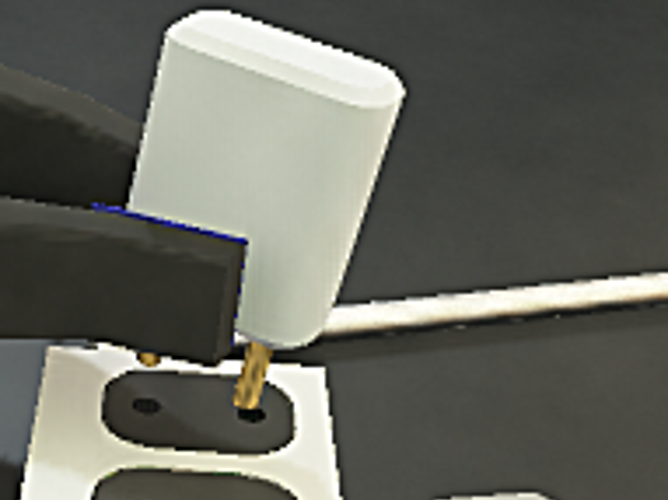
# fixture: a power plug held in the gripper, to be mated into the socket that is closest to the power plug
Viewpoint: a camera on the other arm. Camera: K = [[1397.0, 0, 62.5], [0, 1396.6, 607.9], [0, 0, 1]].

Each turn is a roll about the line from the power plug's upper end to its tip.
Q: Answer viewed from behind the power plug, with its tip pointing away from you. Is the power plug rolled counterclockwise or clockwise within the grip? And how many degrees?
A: clockwise, 4°
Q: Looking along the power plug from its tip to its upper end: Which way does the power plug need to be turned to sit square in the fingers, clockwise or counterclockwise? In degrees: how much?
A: clockwise, 4°
